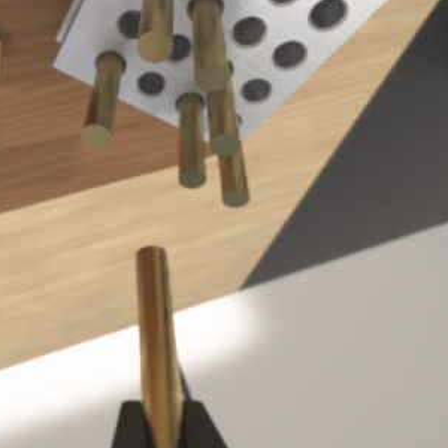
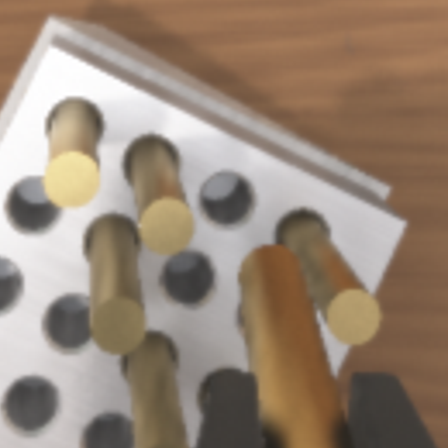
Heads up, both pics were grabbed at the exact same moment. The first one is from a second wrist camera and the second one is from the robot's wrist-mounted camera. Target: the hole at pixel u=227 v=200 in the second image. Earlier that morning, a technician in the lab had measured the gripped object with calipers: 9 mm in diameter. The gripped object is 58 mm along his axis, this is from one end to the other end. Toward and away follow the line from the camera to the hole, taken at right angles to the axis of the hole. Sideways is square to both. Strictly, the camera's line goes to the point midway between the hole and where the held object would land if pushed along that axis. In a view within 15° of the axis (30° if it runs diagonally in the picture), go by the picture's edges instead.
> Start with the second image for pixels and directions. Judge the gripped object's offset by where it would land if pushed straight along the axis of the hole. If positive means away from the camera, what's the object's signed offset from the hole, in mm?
-10 mm
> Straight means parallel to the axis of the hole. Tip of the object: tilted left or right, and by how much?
Right by 6°
